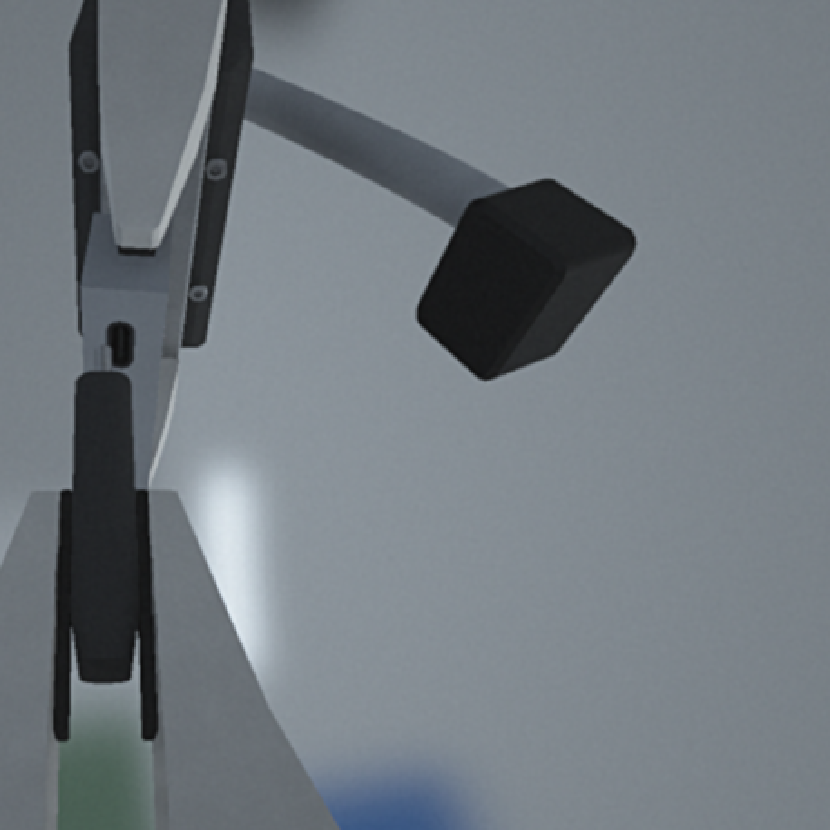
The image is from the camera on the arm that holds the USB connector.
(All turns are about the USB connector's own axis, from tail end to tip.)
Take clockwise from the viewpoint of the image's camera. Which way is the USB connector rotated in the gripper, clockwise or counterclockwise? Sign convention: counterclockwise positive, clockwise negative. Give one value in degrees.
0
